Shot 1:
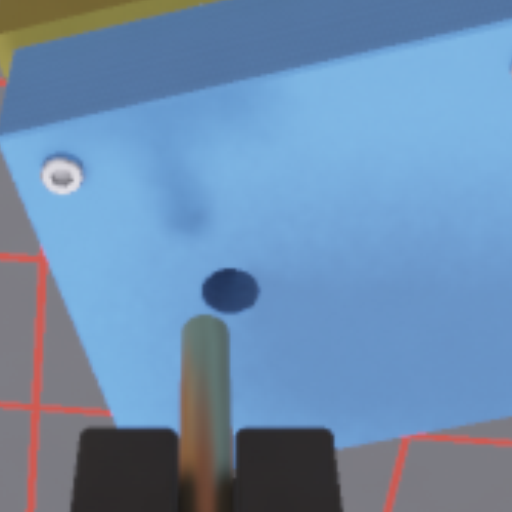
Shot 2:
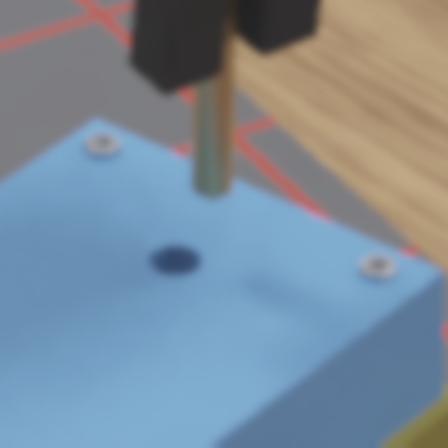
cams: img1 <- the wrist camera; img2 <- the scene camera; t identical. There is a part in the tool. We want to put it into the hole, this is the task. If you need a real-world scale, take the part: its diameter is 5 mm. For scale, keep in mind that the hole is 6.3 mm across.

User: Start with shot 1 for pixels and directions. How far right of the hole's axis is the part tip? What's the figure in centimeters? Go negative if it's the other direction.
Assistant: -0.27

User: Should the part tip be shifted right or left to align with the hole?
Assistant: right

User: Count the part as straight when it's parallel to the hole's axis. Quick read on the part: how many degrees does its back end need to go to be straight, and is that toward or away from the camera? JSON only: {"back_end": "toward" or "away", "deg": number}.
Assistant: {"back_end": "away", "deg": 3}

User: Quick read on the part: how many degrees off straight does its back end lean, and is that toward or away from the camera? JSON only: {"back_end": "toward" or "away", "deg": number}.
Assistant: {"back_end": "toward", "deg": 3}

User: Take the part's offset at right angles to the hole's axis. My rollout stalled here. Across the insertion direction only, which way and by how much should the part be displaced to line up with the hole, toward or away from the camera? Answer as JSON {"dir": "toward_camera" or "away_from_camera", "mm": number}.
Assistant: {"dir": "away_from_camera", "mm": 3.8}

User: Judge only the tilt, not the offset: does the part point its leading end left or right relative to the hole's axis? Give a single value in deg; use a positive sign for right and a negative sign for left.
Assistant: 0
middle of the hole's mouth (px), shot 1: [230, 291]
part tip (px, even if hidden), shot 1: [205, 329]
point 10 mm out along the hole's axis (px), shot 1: [231, 353]
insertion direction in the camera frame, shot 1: [0.00, -0.57, 0.82]
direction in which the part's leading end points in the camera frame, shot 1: [-0.01, -0.53, 0.85]
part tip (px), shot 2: [212, 191]
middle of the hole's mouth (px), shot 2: [175, 260]
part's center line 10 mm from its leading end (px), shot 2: [213, 120]
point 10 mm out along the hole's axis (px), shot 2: [174, 188]
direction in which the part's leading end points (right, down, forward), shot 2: [0.02, 0.89, 0.45]
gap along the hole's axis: 1.05 cm
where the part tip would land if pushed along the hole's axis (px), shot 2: [213, 266]
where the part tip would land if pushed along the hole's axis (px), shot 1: [205, 265]
